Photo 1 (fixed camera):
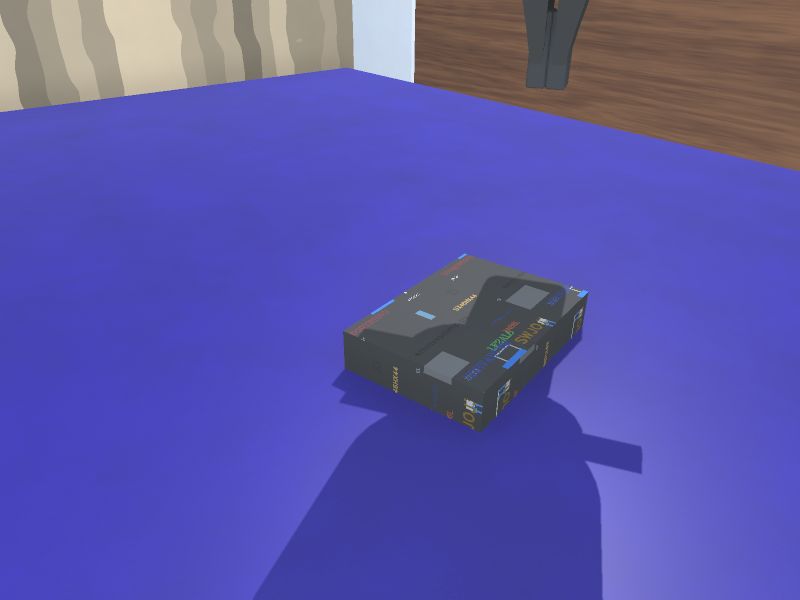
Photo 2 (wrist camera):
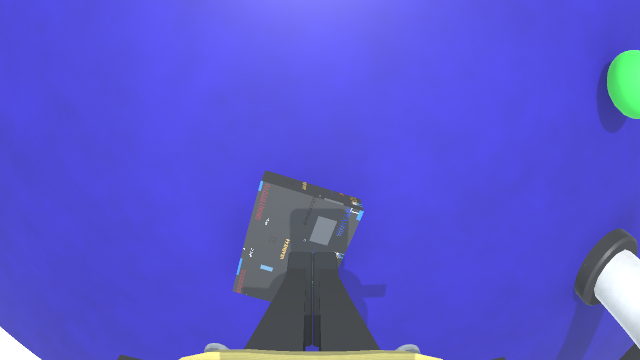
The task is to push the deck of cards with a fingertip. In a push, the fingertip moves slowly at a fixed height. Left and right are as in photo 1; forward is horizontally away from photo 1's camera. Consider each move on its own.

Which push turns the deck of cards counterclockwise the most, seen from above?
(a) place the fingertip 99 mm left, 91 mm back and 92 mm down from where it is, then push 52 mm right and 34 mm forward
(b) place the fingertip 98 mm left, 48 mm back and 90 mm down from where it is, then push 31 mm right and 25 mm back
(b)
